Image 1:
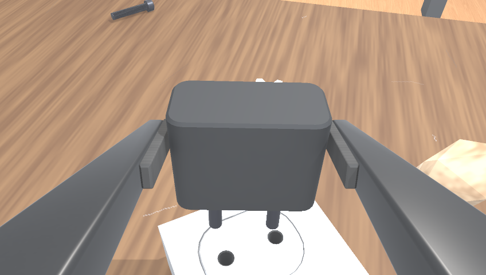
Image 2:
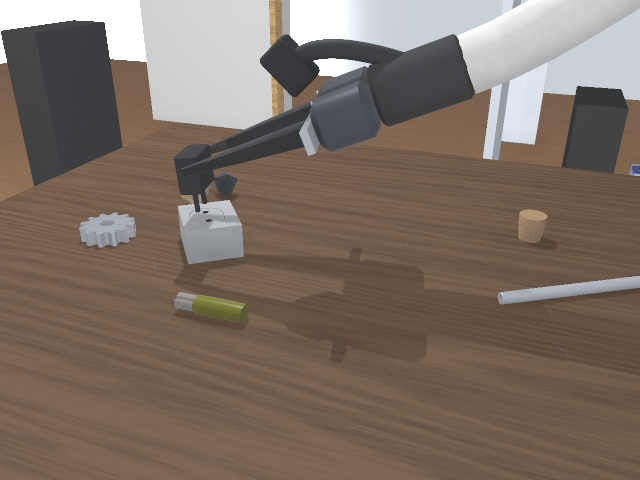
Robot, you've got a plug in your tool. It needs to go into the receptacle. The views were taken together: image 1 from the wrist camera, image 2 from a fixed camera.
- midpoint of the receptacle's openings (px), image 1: (251, 247)
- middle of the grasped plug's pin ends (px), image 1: (243, 224)
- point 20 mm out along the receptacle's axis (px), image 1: (252, 214)
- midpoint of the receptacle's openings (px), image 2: (207, 216)
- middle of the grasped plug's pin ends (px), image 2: (201, 207)
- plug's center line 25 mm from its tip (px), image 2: (196, 179)
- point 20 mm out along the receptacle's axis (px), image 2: (205, 194)
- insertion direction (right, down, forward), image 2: [-0.01, 0.90, 0.44]
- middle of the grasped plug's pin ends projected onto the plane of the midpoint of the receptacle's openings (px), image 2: (202, 217)
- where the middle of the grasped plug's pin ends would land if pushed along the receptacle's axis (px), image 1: (243, 238)
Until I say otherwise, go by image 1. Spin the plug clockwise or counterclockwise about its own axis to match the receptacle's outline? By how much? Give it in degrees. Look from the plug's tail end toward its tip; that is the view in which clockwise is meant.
25 deg counterclockwise
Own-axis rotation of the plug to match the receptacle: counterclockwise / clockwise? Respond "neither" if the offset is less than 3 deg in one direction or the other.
counterclockwise
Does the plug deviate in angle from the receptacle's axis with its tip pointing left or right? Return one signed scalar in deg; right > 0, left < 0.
-1
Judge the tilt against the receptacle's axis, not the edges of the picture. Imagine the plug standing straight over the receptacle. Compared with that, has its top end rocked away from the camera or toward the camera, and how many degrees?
Away from the camera, 5 degrees.
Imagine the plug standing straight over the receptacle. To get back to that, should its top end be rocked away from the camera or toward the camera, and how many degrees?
Toward the camera, 5 degrees.
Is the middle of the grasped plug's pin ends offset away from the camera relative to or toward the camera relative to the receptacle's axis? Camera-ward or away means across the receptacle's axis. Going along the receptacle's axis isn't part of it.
away
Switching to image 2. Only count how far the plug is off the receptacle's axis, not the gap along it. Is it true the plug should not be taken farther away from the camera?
No
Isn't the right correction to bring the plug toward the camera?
No
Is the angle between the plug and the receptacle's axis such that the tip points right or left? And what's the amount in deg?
4 deg right
